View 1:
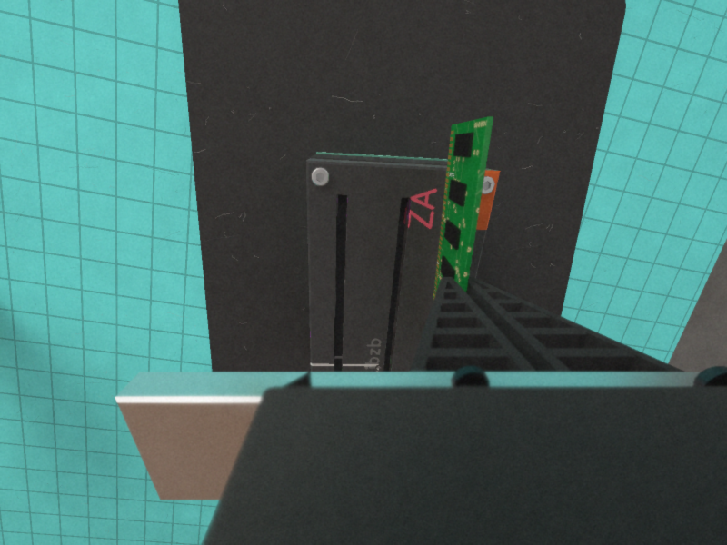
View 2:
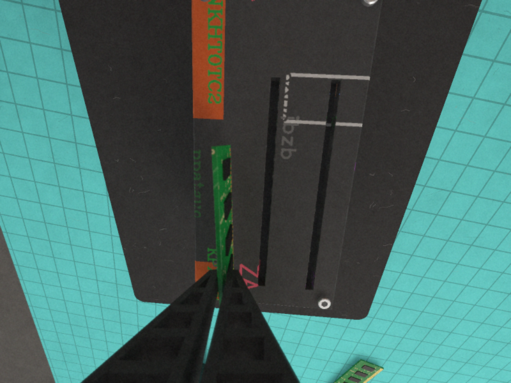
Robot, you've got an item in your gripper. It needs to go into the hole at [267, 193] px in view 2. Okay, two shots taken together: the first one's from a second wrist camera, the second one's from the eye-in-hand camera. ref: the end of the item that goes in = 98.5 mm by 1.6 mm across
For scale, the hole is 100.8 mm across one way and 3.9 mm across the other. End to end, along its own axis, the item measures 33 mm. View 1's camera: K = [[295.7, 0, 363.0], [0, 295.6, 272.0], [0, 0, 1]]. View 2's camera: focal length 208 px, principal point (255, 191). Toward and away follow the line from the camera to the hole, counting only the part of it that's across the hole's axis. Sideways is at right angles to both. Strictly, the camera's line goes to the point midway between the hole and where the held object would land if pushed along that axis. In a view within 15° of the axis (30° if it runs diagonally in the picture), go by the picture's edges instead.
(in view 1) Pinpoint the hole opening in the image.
(394, 308)

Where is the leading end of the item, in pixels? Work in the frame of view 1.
(439, 256)

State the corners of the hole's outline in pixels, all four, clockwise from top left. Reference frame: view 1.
(401, 199), (411, 199), (388, 390), (381, 390)

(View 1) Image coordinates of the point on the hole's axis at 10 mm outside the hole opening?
(397, 320)

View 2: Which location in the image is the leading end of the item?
(231, 247)

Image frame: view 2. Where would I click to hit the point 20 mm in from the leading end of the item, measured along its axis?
(226, 272)

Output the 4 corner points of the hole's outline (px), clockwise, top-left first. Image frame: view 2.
(270, 78), (280, 78), (264, 285), (257, 284)

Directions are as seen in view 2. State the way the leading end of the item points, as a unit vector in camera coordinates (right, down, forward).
[0.00, -0.23, 0.97]

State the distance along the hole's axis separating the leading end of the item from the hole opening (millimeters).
3.6

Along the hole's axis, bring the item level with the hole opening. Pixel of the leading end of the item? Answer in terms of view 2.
(232, 244)

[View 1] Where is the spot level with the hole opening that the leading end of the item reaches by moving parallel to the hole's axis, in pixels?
(436, 253)

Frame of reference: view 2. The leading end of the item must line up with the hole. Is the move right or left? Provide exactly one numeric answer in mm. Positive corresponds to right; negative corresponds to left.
11.2

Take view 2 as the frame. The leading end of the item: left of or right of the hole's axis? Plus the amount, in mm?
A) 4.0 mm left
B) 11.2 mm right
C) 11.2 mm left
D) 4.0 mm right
C

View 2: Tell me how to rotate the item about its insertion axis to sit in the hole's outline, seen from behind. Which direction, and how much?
Clockwise, 3 degrees

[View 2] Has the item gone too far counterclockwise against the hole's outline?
Yes

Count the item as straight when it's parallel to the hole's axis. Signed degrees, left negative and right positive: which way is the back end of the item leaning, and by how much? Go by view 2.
+3°

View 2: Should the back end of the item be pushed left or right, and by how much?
Left, 3°

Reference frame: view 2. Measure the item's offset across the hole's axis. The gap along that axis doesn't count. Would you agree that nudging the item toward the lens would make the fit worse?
No

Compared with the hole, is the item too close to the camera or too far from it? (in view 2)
Too far
